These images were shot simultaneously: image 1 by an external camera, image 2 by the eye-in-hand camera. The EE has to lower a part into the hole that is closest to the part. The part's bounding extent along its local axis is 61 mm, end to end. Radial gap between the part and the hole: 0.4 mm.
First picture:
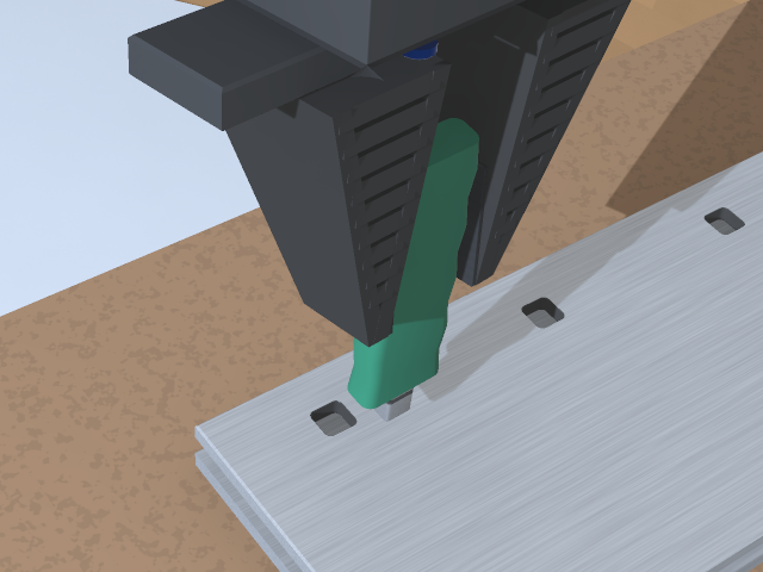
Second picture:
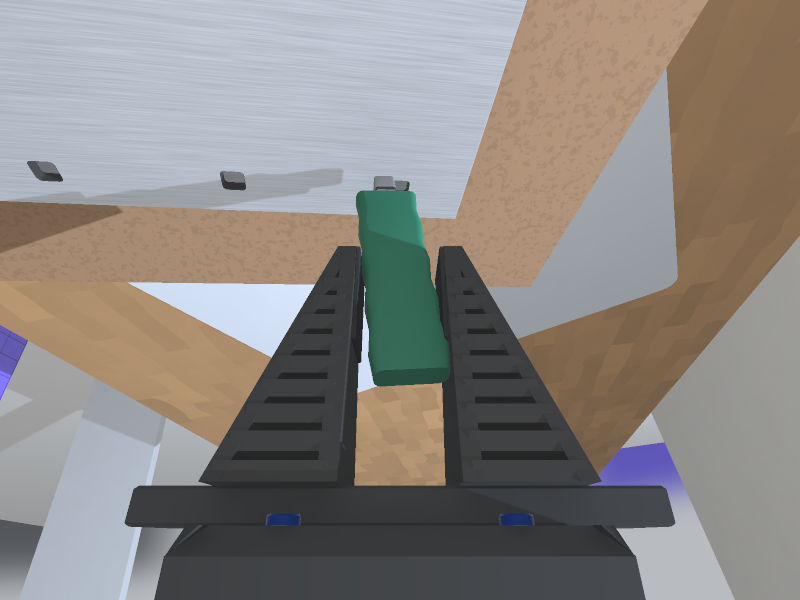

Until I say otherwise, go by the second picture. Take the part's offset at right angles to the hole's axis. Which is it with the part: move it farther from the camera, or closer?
Move it farther from the camera, 8.4 mm.

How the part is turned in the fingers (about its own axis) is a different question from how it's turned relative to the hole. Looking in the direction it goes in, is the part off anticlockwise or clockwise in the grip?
clockwise

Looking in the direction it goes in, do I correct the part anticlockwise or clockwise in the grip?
anticlockwise

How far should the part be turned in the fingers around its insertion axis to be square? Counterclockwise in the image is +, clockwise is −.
6°

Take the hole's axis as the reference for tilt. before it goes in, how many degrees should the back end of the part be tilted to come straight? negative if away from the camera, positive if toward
-3°

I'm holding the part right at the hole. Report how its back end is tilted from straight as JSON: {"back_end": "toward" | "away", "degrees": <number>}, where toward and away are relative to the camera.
{"back_end": "toward", "degrees": 3}

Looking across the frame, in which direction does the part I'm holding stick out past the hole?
To the left.
